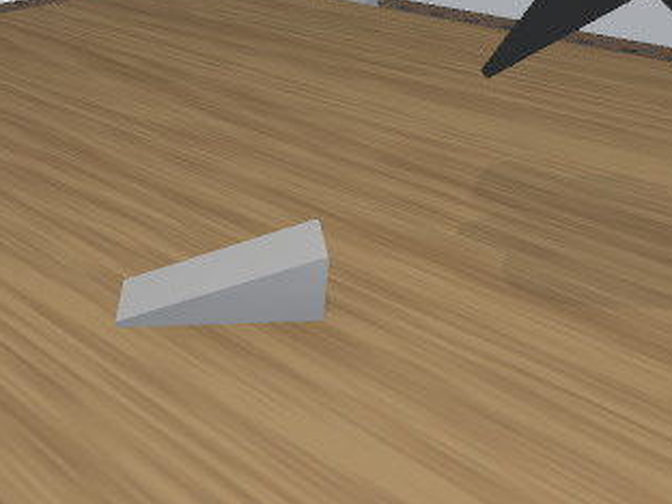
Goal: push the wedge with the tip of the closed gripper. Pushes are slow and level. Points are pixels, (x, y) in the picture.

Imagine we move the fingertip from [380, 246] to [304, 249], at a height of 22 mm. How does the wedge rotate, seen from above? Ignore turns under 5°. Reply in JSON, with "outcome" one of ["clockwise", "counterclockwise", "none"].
{"outcome": "none"}
